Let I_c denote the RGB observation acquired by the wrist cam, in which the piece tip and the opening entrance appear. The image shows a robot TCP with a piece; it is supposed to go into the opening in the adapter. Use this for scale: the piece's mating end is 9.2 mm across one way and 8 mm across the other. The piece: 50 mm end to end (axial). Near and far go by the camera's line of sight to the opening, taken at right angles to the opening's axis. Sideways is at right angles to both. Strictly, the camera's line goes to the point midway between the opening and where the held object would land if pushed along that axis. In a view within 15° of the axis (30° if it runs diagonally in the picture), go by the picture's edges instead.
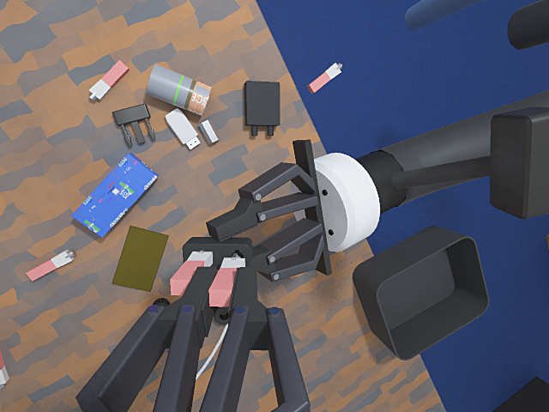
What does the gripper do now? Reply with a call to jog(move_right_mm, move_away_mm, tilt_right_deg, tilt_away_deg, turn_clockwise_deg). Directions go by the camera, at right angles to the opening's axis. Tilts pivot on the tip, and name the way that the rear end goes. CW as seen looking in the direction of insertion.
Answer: jog(0.0, 0.0, 0, 0, 0)
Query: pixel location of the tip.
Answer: x=236, y=260
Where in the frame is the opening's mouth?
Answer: x=237, y=257
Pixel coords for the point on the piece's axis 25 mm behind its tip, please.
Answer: x=229, y=276
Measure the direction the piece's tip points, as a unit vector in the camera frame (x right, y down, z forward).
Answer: [0.03, -0.19, 0.98]
